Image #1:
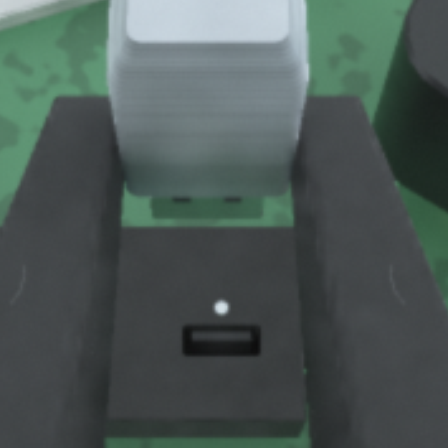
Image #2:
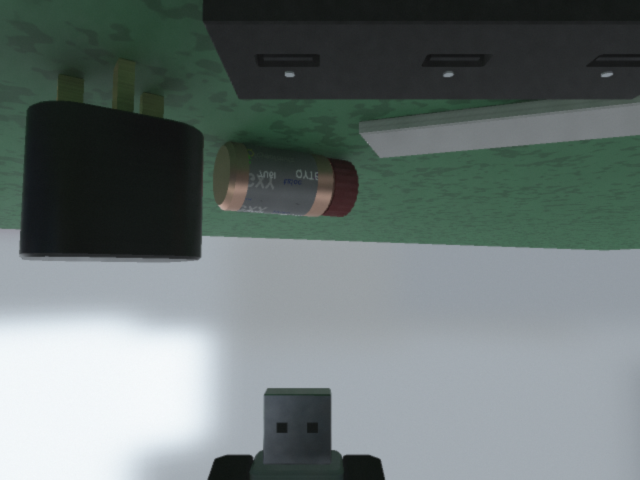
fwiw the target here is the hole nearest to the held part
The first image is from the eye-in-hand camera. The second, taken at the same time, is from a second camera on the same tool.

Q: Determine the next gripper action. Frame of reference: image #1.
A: Move the held part 2.3 mm to the right and 1.0 mm toward the top of the picture. Then guide it straight in.

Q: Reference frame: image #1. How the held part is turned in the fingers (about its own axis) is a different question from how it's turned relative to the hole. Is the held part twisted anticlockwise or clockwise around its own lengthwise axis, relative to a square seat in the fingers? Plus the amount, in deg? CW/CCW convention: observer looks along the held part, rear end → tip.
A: 0 degrees
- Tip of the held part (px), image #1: [207, 200]
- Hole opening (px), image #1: [221, 340]
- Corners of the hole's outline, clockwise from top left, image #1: [182, 324], [260, 324], [260, 355], [182, 355]
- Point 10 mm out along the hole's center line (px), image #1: [222, 323]
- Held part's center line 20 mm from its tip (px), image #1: [207, 118]
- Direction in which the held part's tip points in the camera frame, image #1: [0.00, 0.39, 0.92]
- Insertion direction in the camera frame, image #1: [0.00, 0.39, 0.92]
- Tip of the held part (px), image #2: [298, 390]
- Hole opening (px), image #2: [287, 60]
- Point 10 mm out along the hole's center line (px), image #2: [287, 110]
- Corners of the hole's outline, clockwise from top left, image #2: [253, 54], [320, 54], [320, 66], [257, 66]
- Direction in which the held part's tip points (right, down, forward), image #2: [0.00, -1.00, 0.08]
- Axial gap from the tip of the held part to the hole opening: 62.3 mm
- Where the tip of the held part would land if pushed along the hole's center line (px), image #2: [299, 58]
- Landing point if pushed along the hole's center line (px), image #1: [207, 346]

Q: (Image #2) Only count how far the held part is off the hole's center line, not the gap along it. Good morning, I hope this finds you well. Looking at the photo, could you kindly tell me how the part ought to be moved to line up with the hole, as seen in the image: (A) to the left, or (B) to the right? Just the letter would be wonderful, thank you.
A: A
